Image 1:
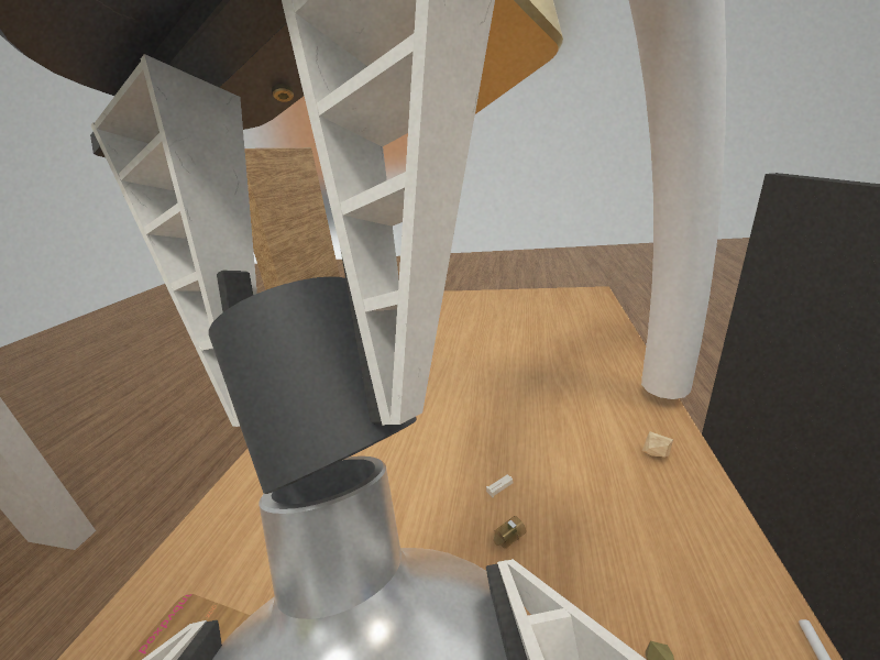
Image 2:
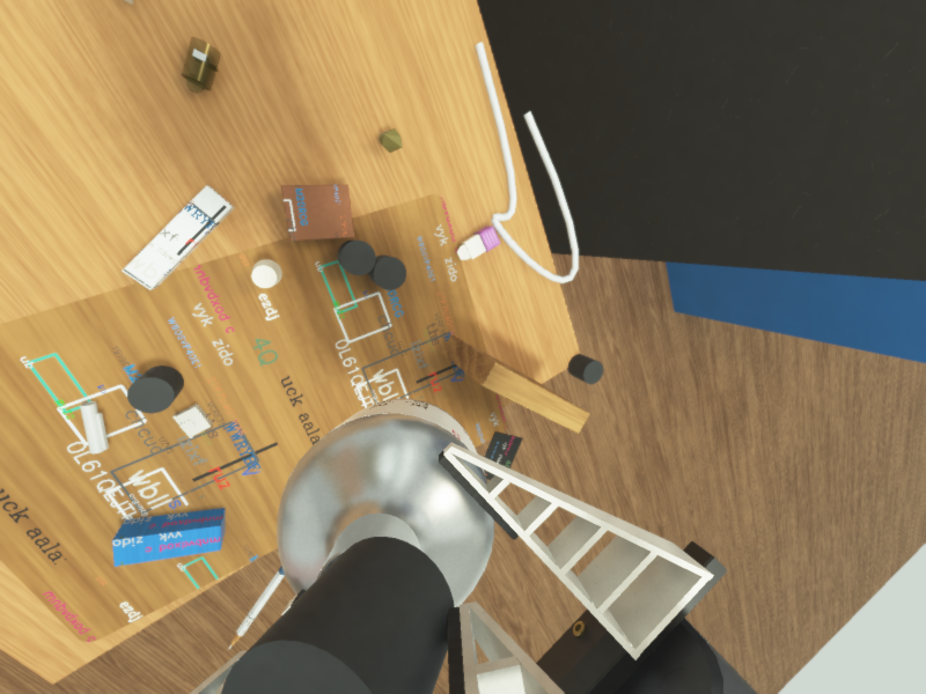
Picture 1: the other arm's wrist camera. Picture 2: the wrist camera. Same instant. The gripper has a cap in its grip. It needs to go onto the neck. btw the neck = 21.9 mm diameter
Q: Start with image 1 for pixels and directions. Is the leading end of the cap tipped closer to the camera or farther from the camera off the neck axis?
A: Closer
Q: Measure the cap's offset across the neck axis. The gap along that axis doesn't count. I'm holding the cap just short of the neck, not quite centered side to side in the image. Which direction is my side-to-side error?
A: Rightward.
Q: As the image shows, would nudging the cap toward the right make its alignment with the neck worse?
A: Yes
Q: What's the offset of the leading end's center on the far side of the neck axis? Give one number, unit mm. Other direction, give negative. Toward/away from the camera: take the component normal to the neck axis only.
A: -4.3
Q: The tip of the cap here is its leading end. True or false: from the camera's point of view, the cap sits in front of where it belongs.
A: True
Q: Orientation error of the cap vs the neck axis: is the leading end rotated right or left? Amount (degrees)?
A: 11° right
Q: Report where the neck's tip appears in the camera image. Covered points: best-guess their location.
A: [325, 478]
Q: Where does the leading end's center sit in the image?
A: [346, 454]
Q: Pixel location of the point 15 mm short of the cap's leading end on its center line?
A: [314, 374]
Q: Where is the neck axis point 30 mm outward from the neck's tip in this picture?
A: [297, 314]
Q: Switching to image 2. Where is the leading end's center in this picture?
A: [390, 603]
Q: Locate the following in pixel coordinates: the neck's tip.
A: [365, 598]
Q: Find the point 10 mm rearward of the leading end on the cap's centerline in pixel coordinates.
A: [366, 642]
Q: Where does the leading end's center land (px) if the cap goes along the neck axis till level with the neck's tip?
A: [392, 590]
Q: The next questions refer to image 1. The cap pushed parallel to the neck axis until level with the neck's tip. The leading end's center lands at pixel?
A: [350, 479]
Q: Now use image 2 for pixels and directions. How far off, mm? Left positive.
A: -5.2 mm
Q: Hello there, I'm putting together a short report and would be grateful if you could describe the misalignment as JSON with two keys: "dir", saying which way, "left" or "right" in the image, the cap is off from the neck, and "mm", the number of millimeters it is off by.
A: {"dir": "right", "mm": 5.2}
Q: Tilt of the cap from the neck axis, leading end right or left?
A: Right
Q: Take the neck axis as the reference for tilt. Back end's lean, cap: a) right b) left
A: b
